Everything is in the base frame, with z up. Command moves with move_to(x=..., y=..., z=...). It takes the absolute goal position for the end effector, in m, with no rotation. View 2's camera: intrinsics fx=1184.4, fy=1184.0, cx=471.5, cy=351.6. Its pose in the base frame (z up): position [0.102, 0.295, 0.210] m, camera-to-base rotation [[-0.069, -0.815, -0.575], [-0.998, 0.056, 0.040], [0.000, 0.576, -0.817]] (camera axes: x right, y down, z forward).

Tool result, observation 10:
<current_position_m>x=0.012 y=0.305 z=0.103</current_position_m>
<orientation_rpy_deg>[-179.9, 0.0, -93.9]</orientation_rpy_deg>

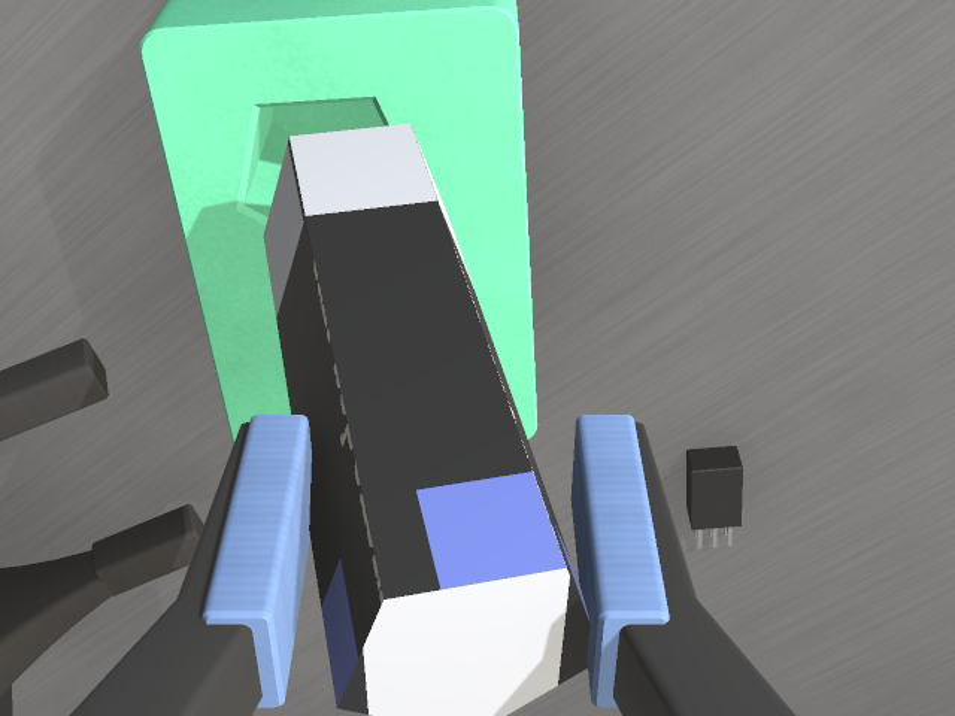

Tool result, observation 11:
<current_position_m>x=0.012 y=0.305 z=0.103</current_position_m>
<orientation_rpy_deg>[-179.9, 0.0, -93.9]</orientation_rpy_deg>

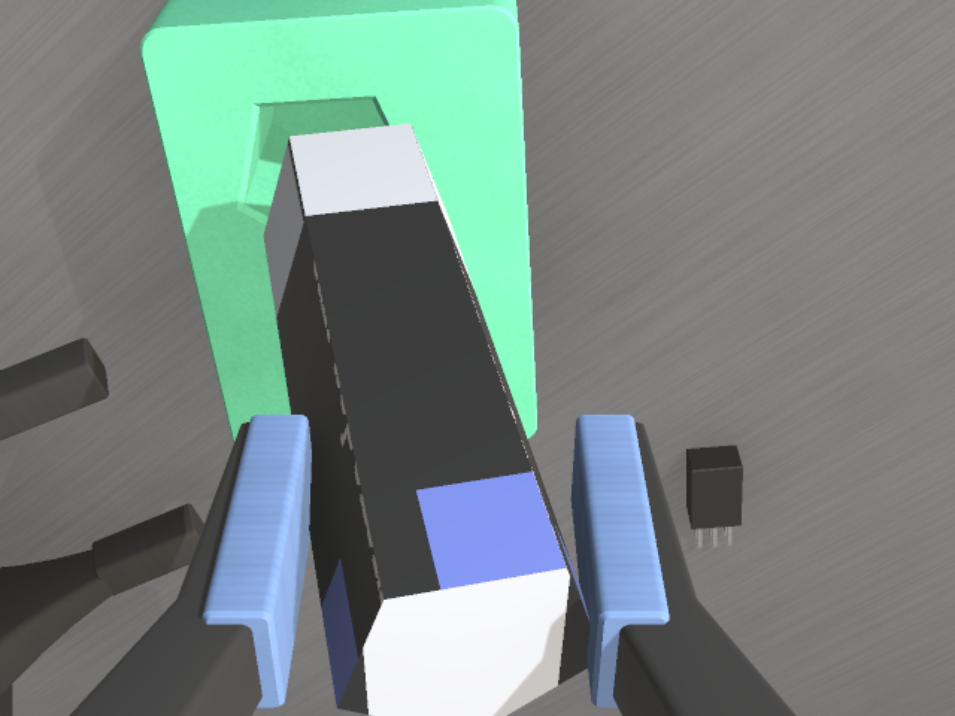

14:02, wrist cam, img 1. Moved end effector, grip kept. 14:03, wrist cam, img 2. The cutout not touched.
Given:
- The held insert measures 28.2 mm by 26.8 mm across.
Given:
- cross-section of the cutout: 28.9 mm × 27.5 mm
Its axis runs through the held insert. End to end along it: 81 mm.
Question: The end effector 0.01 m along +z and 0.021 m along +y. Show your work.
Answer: Now at x=0.012 y=0.305 z=0.103
Move by x=0.000 y=0.021 z=0.010
x: 0.012 + 0.000 = 0.012
y: 0.305 + 0.021 = 0.326
z: 0.103 + 0.010 = 0.113
=> move_to(x=0.012, y=0.326, z=0.113)

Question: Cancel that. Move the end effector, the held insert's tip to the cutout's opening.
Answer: move_to(x=0.008, y=0.312, z=0.087)
